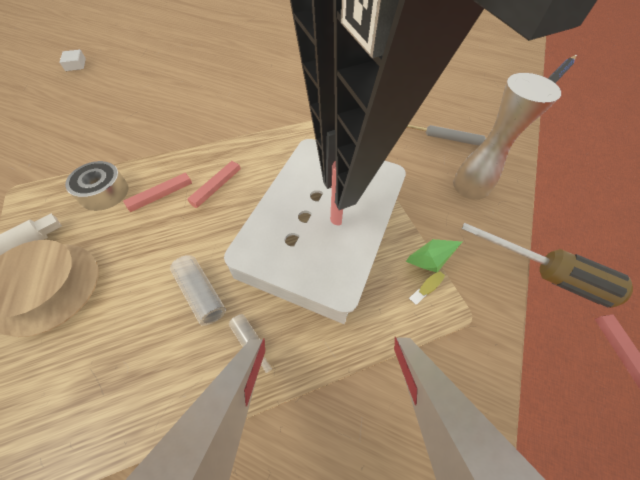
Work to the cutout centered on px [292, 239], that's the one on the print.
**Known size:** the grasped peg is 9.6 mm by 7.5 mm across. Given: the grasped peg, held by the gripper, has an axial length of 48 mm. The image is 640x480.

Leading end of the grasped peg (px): (337, 219)
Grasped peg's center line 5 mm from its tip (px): (338, 214)
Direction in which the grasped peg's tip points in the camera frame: [0.00, 0.49, 0.87]
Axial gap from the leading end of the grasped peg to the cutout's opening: 4.5 mm
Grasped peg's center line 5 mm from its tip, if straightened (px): (338, 214)
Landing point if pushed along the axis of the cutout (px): (337, 223)
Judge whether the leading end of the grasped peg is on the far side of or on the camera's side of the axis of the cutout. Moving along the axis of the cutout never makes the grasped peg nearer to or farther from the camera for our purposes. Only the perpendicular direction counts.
Far side
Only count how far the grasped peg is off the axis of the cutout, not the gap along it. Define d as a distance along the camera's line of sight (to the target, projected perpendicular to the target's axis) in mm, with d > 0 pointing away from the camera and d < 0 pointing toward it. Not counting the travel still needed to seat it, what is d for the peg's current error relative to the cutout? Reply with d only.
13.0
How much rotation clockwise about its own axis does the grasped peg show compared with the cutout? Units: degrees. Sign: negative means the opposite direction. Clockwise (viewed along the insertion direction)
-16
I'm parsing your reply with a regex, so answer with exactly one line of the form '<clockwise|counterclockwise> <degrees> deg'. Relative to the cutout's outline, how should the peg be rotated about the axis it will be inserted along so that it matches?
clockwise 16 deg
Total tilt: 4°
